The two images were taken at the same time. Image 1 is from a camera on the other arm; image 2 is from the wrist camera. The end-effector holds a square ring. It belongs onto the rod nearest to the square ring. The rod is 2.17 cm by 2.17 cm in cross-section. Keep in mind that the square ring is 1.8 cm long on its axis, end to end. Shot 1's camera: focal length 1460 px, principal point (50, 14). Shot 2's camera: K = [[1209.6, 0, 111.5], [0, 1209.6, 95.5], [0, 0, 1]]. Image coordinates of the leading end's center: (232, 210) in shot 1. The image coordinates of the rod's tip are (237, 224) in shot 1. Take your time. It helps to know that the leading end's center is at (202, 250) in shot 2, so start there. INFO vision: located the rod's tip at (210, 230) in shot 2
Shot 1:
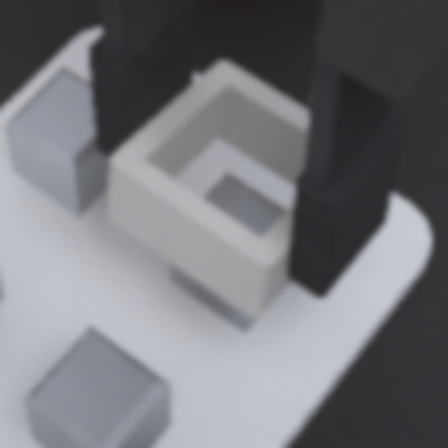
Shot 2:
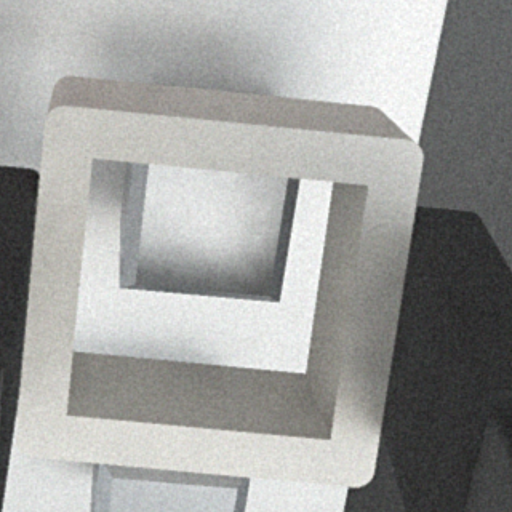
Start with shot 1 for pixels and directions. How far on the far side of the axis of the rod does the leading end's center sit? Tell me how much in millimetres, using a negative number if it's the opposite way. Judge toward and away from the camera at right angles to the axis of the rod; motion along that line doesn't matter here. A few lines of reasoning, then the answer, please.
Shot 1: leading end at (232, 210), rod at (237, 224)
Shot 2: leading end at (202, 250), rod at (210, 230)
Let g be the gap along the axis, d the offset away from shot 1's camera, and s the offset to the right in shot 1
s ≈ -1.2 mm
In shot 1 it looks 2.9 mm out along the axis: 0.51 g + 0.86 d = 2.9
In shot 2 it looks 2.3 mm out along the axis: 0.47 g - 0.83 d - 0.31 s = 2.3
Solving: g = 4.9 mm, d = 0.5 mm
Answer: 0.5

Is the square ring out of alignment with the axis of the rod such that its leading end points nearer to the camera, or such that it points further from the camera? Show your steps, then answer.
If it were straight, the square ring would be seen about 31° from end-on
It's seen about 40° from end-on
Its tail end leans 40 - 31 = 9° further from the camera, so its leading end points nearer to the camera
Answer: nearer

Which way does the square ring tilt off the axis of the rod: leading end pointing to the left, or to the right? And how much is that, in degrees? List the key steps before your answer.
Leading end at (232, 210)
10 mm back along its center line: (238, 181)
If it were straight, that would be at (233, 186)
The difference has a component of 4.6 px to the right
At about 4.71 px/mm, that's 4.6 / 4.71 = 1.0 mm
Its tail end leans asin(1.0 / 10) = 6° that way, so its leading end points to the left
Answer: 6° left

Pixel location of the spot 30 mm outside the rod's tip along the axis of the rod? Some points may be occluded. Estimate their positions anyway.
(241, 149)

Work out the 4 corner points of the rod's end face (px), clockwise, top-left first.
(229, 177), (293, 218), (246, 274), (181, 230)

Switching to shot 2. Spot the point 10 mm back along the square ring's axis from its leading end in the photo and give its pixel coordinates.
(208, 277)

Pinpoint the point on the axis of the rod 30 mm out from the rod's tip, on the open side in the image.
(227, 363)

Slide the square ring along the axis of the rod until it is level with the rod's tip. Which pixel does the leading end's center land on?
(200, 231)

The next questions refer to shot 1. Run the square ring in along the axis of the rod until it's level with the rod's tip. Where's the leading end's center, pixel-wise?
(232, 222)
